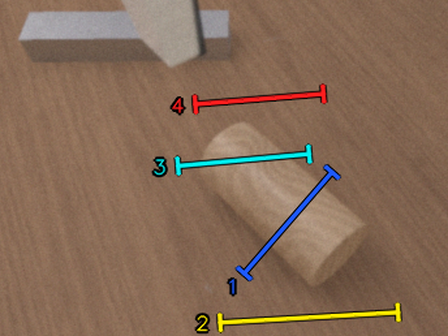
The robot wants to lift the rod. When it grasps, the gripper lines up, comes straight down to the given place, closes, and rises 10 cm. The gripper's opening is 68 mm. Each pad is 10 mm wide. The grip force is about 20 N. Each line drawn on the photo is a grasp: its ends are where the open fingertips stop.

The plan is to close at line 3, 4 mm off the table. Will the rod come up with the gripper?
No
